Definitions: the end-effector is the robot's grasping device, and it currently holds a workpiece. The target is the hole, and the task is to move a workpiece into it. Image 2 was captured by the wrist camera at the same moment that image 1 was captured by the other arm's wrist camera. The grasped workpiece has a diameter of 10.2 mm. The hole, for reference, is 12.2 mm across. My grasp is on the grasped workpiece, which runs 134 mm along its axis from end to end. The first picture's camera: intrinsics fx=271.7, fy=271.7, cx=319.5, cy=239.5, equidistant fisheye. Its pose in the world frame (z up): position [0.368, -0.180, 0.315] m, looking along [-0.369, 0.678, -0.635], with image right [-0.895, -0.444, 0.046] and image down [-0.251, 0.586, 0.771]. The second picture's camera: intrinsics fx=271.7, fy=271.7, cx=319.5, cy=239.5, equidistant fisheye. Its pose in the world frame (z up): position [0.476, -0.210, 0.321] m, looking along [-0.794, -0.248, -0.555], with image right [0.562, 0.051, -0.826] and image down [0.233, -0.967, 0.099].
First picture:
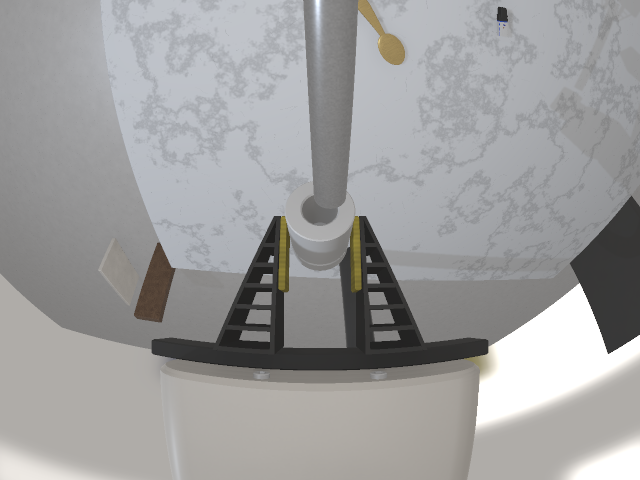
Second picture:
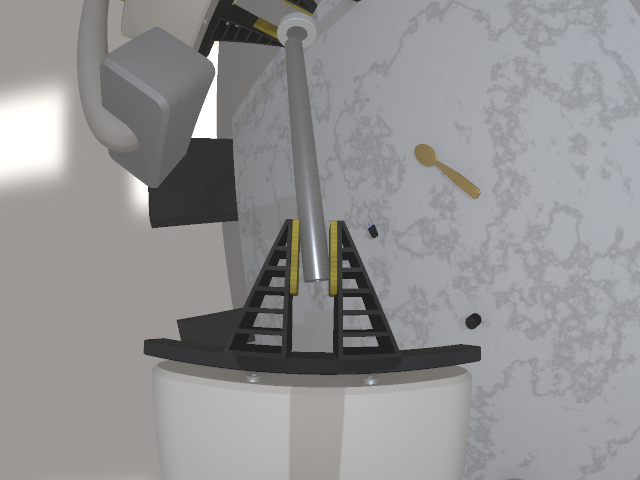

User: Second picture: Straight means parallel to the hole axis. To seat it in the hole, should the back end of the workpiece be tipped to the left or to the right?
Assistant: left

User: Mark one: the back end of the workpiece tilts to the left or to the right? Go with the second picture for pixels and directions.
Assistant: right

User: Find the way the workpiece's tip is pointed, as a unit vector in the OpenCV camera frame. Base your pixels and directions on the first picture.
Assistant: [0.02, 0.53, 0.85]

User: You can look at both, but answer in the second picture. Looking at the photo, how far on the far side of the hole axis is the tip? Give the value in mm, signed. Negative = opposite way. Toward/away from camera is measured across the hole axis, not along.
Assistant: 3.0

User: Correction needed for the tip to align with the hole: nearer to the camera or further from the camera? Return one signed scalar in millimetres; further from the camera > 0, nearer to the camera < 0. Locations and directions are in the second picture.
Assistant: -3.0

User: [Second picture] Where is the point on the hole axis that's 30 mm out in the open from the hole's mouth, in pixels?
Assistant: (292, 61)

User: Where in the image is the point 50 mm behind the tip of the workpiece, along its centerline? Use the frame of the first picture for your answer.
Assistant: (330, 34)

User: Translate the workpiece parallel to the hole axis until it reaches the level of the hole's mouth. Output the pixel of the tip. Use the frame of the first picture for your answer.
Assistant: (329, 207)

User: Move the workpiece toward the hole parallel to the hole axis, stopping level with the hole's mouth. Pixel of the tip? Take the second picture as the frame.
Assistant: (294, 38)

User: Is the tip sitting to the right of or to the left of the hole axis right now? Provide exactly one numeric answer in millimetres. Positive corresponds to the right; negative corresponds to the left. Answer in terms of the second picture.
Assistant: -1.0

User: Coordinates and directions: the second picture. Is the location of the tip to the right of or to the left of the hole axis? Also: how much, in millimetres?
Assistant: Left, 1.0 mm

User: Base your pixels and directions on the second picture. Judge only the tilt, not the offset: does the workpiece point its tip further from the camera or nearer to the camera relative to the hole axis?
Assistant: Nearer

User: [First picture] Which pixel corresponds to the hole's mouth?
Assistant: (319, 208)

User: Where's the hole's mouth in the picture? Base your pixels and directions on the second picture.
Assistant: (296, 34)

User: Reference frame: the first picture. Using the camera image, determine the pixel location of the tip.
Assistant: (329, 196)

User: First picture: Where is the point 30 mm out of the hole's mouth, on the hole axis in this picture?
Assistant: (319, 146)

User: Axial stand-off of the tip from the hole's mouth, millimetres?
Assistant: 7.0 mm

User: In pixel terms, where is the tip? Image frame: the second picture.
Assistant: (293, 44)

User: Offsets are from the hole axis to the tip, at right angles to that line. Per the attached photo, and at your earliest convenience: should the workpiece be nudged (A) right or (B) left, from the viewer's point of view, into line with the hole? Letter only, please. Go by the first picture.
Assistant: B

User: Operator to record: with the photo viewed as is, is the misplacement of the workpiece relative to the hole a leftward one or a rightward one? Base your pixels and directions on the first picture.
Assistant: Rightward
